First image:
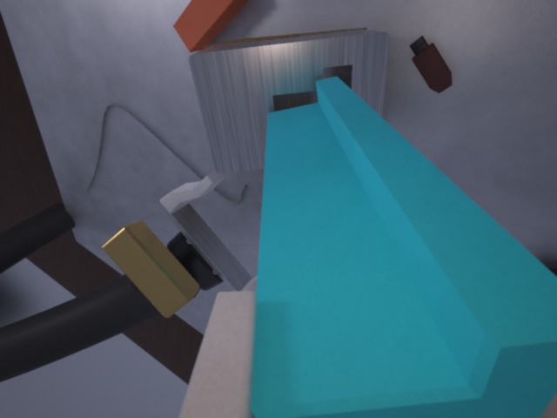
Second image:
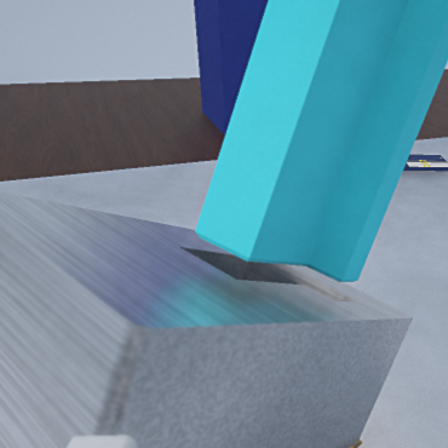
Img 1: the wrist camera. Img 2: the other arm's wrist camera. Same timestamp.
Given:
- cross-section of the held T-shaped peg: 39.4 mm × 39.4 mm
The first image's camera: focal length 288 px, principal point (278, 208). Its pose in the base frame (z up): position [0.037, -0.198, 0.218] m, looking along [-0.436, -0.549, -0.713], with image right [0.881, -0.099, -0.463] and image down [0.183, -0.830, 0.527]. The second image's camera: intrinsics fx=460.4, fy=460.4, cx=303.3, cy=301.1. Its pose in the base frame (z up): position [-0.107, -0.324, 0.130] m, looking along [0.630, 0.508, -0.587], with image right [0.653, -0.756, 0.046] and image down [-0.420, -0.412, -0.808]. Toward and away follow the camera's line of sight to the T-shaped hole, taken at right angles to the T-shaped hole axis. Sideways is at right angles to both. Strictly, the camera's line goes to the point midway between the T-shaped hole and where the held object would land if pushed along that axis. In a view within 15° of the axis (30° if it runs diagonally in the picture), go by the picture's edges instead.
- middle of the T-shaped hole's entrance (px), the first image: (312, 110)
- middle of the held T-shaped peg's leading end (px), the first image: (304, 120)
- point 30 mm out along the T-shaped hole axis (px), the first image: (319, 127)
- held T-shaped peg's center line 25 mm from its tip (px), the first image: (309, 135)
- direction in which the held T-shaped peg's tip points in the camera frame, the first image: [-0.01, -0.55, 0.83]
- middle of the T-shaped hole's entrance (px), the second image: (262, 269)
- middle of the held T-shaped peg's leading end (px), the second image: (266, 254)
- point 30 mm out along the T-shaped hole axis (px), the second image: (299, 165)
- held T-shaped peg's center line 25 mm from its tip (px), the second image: (298, 163)
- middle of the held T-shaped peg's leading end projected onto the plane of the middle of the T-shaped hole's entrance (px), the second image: (259, 272)
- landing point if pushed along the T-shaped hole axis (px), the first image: (304, 117)

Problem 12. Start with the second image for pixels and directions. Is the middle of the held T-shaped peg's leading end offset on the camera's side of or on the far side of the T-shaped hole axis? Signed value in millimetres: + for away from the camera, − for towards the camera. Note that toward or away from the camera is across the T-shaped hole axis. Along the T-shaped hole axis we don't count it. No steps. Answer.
-6.0

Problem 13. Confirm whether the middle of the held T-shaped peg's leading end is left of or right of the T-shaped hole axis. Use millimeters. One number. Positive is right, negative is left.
-0.4

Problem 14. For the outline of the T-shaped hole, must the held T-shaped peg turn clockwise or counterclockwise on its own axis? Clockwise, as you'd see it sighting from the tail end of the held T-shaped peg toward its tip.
clockwise

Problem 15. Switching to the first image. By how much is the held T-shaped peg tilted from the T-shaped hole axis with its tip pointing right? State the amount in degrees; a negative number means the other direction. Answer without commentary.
0

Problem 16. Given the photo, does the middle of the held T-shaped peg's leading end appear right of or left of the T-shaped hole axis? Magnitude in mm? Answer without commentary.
5.8 mm left

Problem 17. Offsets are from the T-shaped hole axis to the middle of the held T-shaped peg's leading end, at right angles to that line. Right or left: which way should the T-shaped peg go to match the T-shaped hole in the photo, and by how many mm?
Right, 5.8 mm
